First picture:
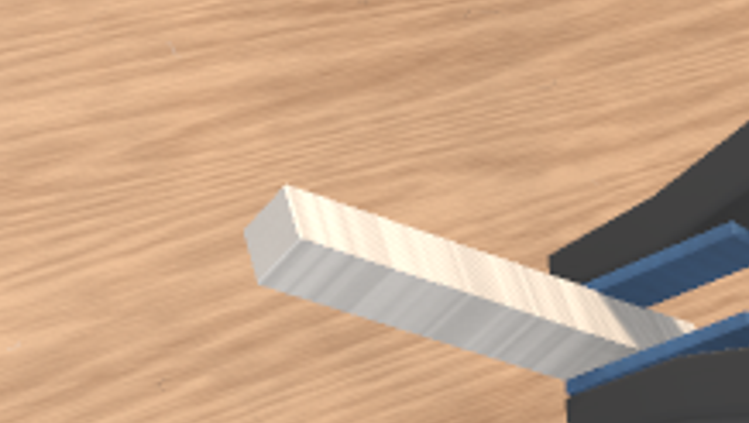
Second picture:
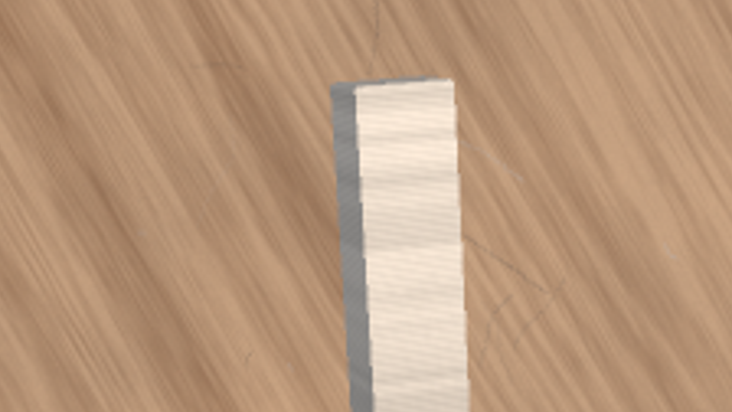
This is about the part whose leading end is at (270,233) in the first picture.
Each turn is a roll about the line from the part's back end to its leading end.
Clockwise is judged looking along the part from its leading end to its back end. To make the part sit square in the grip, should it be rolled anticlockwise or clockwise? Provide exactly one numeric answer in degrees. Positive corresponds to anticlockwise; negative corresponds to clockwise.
-16
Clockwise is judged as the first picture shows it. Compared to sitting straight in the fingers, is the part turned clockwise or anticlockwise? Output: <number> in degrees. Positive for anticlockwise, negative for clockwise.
16
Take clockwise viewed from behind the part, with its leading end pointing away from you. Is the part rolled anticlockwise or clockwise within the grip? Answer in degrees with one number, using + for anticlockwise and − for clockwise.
-16
